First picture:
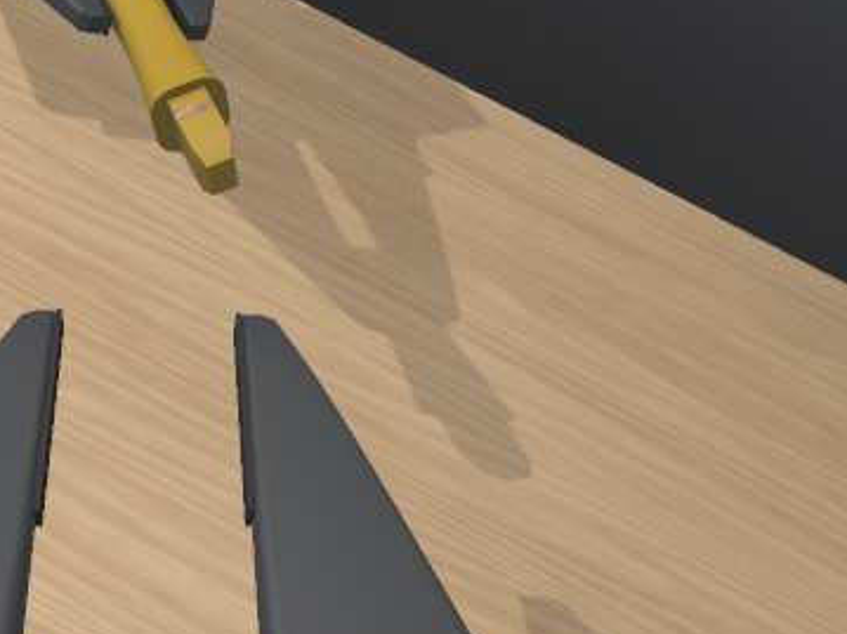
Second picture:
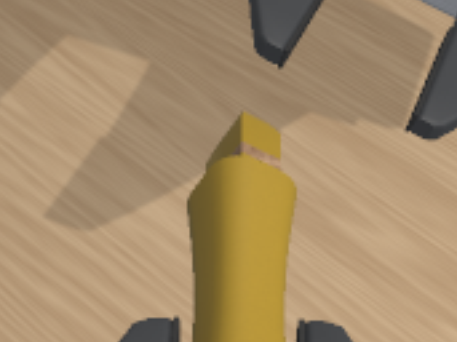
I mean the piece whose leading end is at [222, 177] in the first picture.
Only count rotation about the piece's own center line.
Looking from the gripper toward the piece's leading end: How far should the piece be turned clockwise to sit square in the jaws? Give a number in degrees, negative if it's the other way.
-29
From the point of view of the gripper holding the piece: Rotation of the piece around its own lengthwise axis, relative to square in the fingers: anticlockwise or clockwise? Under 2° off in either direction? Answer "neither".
clockwise
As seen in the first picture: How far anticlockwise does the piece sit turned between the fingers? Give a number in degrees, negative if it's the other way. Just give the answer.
29
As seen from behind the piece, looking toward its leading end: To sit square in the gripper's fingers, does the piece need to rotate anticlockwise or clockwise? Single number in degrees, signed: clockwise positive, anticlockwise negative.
-29
